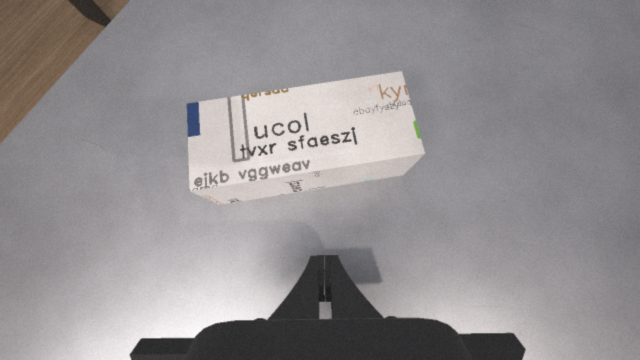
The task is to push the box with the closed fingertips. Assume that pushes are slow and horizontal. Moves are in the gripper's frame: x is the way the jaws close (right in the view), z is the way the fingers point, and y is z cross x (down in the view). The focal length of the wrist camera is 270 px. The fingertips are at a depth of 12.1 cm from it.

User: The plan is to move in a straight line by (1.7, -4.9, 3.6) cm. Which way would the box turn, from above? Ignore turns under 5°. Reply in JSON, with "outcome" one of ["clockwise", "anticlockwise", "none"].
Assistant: {"outcome": "anticlockwise"}

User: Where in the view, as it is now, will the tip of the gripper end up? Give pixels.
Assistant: (355, 136)

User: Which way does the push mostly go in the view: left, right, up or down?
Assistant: up

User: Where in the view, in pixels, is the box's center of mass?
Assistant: (304, 142)

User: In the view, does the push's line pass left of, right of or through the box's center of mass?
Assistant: Right of it

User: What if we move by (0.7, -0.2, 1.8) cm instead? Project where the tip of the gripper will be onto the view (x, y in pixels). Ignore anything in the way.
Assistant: (336, 234)
